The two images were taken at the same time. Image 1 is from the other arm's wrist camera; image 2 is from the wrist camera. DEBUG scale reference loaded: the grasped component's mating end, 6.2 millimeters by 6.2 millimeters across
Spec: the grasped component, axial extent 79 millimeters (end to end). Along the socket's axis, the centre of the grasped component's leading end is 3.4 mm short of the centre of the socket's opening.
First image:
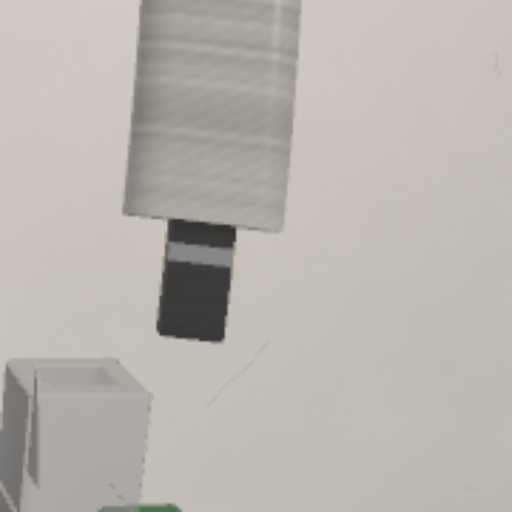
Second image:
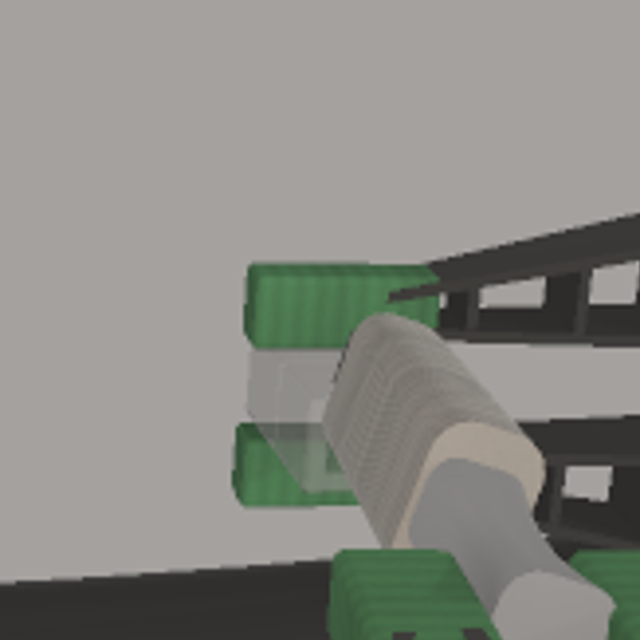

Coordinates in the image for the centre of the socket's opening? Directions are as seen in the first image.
(77, 374)

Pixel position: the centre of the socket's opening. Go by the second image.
(355, 445)

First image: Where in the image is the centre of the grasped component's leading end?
(188, 337)

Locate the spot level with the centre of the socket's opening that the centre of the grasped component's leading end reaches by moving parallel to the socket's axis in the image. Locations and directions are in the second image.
(357, 353)

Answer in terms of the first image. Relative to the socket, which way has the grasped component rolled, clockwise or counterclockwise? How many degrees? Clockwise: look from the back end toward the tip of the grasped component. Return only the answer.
17° clockwise

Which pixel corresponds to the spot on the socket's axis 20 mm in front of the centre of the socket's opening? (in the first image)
(92, 162)

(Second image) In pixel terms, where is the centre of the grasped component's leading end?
(367, 363)

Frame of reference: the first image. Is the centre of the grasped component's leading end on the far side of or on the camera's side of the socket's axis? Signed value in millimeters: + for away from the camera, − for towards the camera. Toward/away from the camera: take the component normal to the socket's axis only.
4

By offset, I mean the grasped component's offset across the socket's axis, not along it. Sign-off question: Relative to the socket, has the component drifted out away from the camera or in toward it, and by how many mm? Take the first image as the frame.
Out away from the camera, 4 mm

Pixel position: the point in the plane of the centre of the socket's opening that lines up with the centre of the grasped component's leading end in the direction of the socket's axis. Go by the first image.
(185, 371)

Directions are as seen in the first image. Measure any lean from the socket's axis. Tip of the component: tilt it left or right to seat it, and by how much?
Right by 2°

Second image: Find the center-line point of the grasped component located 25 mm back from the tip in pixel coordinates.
(408, 424)

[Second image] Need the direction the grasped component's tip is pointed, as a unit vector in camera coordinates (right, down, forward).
[-0.01, -0.22, 0.98]

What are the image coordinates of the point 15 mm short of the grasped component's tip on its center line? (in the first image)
(206, 180)

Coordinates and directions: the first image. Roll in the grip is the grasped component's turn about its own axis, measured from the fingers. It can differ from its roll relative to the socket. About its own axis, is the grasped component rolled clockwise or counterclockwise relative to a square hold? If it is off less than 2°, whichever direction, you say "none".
clockwise

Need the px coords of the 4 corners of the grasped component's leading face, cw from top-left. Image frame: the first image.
(155, 331), (217, 338), (223, 343), (159, 335)

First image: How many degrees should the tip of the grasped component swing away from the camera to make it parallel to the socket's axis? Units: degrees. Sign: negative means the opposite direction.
11
